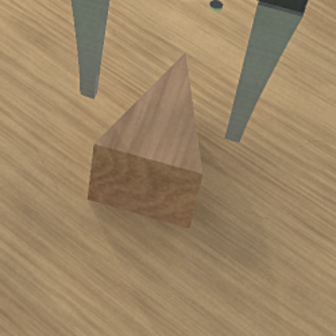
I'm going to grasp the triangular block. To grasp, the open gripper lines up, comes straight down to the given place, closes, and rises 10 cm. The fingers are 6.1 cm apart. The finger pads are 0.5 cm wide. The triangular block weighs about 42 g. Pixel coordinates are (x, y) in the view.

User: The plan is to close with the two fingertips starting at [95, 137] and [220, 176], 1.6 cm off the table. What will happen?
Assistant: It's held firmly, and lifts cleanly.
